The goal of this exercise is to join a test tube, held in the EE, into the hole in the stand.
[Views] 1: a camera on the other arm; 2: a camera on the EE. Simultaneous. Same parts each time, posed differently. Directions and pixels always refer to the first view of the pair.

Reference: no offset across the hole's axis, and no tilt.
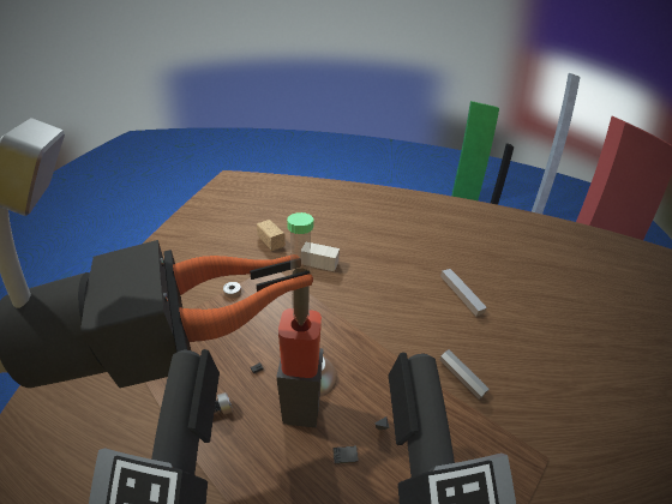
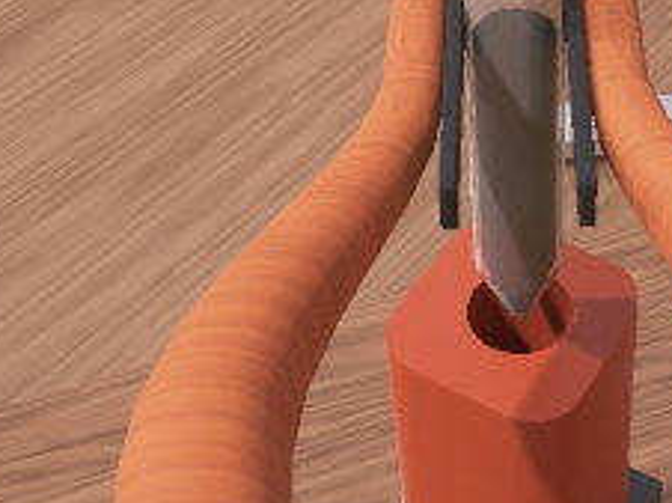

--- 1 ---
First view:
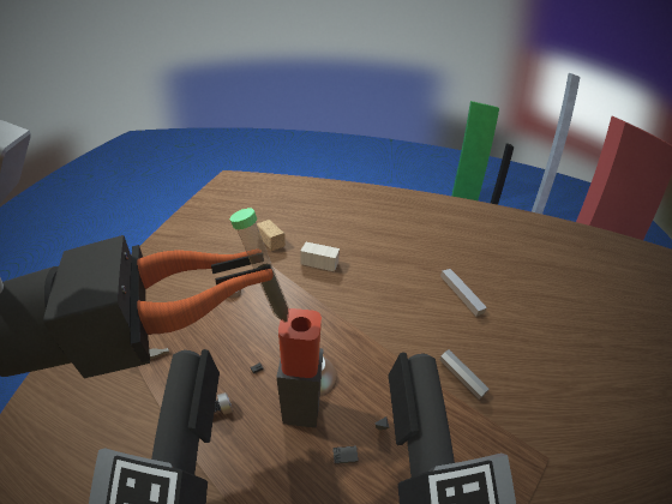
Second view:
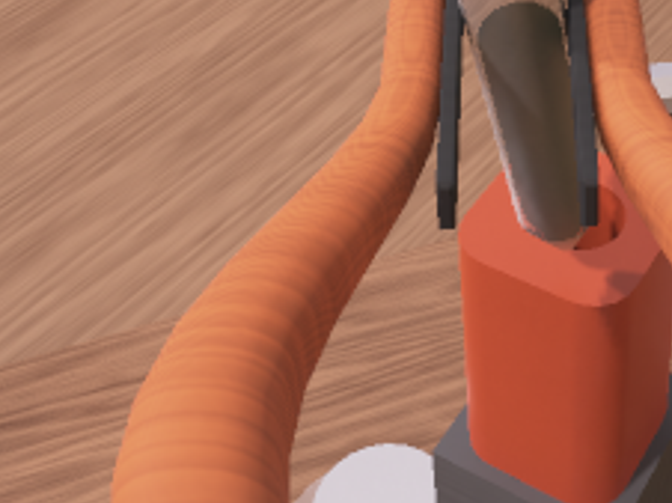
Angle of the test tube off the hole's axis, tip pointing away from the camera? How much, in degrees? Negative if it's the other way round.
-3

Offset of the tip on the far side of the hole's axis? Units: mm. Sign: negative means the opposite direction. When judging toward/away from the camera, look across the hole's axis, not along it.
-2
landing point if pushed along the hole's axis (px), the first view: x=286, y=326

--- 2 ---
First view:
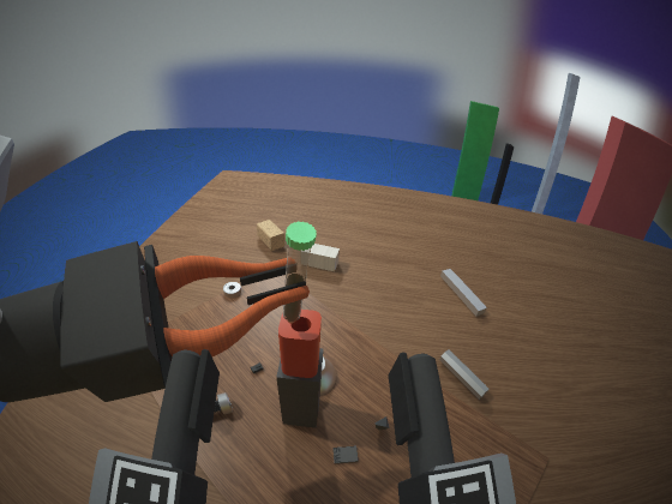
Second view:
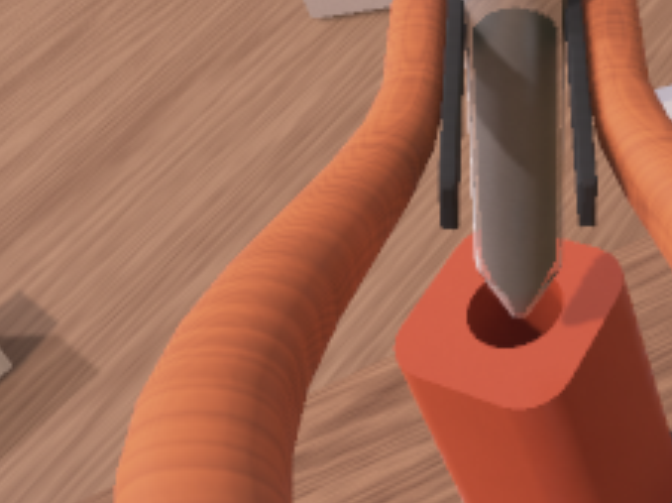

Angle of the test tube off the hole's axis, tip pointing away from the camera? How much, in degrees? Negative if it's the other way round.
12

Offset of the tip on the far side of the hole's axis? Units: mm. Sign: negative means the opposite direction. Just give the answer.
-6
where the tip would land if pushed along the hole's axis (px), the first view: x=291, y=330
